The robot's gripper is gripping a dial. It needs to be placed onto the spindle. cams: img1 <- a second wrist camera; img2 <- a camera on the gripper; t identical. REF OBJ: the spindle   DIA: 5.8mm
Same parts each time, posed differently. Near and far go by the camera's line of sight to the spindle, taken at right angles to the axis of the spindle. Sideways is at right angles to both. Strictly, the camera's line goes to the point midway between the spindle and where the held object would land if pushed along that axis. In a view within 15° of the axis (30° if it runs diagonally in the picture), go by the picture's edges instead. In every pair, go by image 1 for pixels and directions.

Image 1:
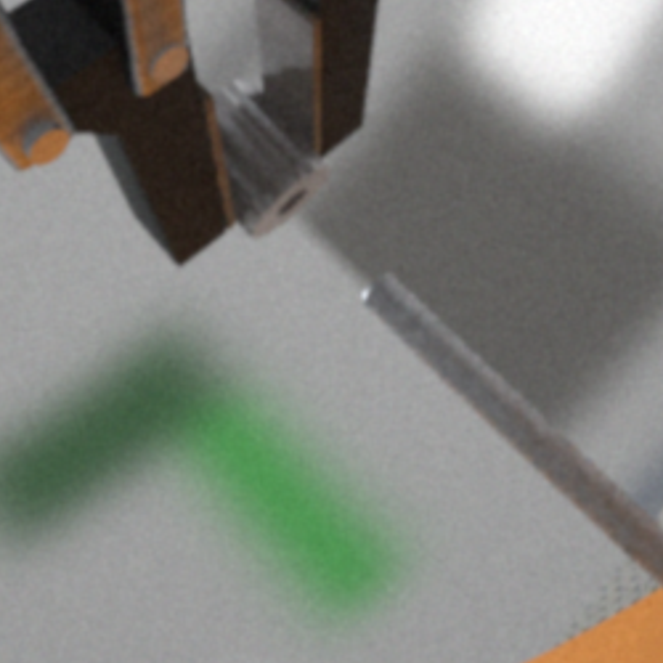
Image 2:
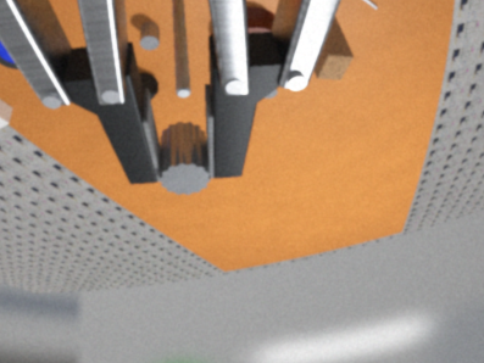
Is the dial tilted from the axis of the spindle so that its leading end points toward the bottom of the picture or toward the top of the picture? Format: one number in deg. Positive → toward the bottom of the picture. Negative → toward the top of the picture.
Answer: 3.5
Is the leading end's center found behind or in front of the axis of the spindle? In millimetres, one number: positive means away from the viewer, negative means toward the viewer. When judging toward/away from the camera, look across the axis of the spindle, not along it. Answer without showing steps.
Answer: 2.0
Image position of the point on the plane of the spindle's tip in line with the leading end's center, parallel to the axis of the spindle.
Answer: [379, 286]

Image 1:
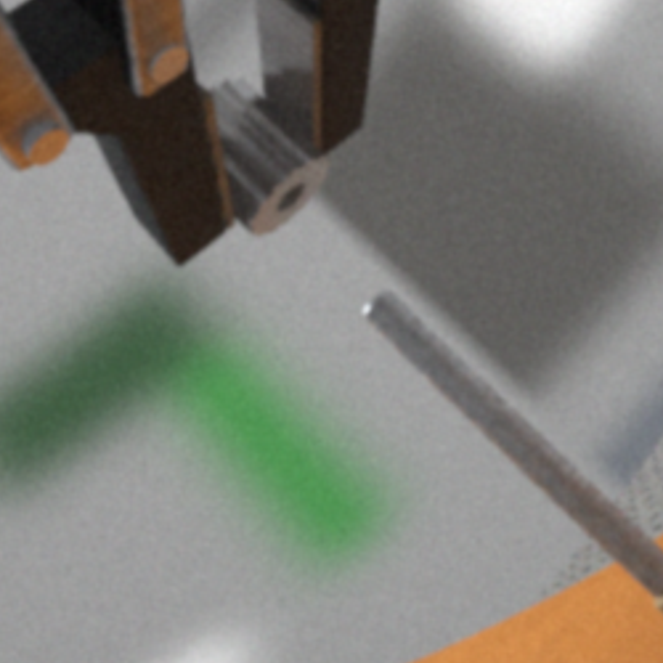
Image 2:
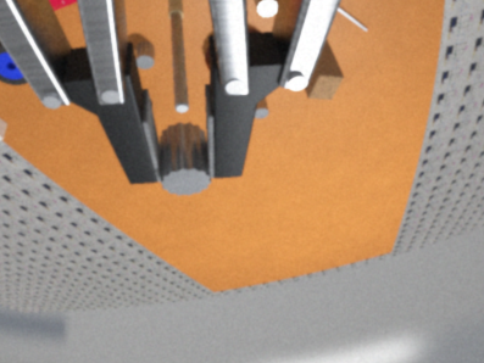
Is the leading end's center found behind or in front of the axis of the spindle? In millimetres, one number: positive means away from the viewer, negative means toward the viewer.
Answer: -6.5
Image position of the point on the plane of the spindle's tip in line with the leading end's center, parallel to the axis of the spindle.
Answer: [379, 284]

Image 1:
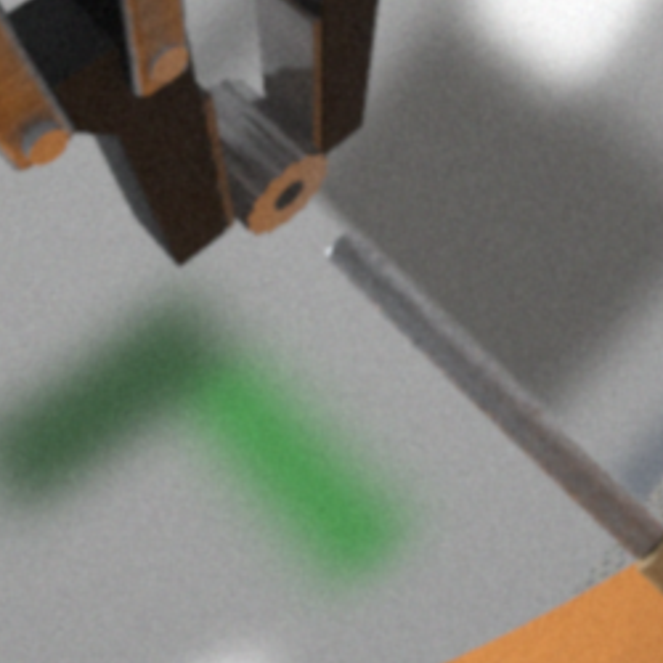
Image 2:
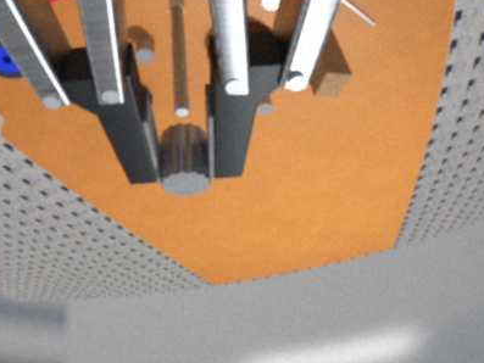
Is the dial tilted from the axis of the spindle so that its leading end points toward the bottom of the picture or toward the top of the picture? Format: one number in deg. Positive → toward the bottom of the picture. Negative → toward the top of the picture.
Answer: 0.0
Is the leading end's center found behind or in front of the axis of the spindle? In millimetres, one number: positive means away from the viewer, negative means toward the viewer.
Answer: 0.0
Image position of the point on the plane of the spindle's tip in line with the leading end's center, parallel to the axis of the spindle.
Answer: [338, 244]
